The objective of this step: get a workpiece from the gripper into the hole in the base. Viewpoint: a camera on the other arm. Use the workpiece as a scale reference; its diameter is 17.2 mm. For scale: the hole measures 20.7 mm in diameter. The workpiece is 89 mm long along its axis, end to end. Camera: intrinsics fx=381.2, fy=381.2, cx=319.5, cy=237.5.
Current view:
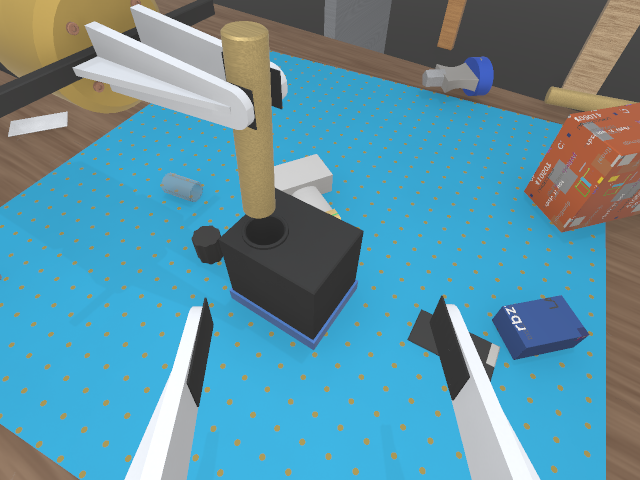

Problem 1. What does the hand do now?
Swing the workpiece's top 2° left, pivoting on its tip. Move the workpiece 1.5 mm right and 9.0 mm closer to the camera. Then slide it straight in.

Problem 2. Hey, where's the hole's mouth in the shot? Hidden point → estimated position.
(265, 229)

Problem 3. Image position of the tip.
(259, 208)

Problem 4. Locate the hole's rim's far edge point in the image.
(263, 215)

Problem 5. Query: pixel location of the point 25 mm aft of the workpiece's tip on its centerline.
(256, 170)

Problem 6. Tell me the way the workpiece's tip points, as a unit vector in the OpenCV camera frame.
[-0.06, 0.67, 0.74]

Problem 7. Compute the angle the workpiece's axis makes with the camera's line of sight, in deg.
46

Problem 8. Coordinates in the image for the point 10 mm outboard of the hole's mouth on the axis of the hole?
(263, 216)

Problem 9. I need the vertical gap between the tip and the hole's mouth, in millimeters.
7.3

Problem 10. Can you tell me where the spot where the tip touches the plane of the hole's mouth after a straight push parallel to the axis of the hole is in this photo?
(260, 217)
